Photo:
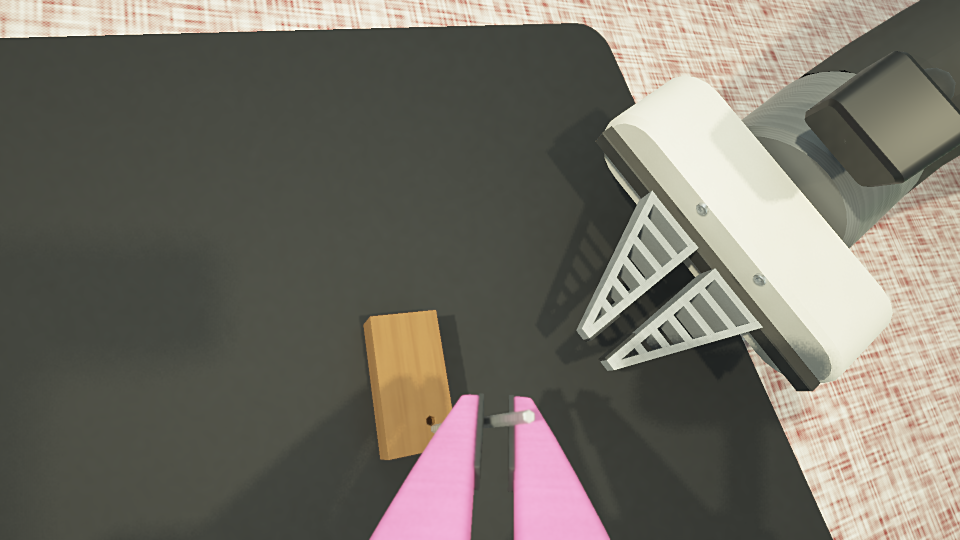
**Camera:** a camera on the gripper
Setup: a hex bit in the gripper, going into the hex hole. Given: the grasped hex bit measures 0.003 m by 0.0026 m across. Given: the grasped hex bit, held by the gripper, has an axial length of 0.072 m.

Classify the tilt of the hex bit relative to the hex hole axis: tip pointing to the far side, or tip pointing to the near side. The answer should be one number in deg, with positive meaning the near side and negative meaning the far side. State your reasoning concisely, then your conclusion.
If it were straight, the hex bit would be seen about 17° from end-on
It's seen about 17° from end-on
Its back end leans 17 - 17 = 0°
So: 0
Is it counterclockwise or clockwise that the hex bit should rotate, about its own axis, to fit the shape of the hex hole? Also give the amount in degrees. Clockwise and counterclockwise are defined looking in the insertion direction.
Hard to tell from this view: somewhere between 4° clockwise and 24° counterclockwise. A closer look or another angle would help.
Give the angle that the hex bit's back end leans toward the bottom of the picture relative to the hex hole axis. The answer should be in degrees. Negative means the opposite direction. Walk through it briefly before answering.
Tip at (434, 429)
50 mm back along its center line: (491, 421)
If it were straight, that would be at (491, 421)
The difference has a component of 0.0 px toward the bottom of the picture
At about 4.01 px/mm, that's 0.0 / 4.01 = 0.0 mm
Its back end leans asin(0.0 / 50) = 0° that way
So: 0
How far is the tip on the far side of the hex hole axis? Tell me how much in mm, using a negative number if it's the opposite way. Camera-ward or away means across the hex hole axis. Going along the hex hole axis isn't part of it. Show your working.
Tip at (434, 429), hex hole at (430, 420)
Gap along the axis ≈ 2.3 mm
Pushed straight in, it lands at (432, 429)
Its miss has a component of 0.6 px to the far side
Scale that way ≈ 2.77 px/mm
Offset = 0.6 / 2.77 = 0.2 mm
So: +0.2
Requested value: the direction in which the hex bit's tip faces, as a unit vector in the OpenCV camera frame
[-0.37, 0.31, 0.88]
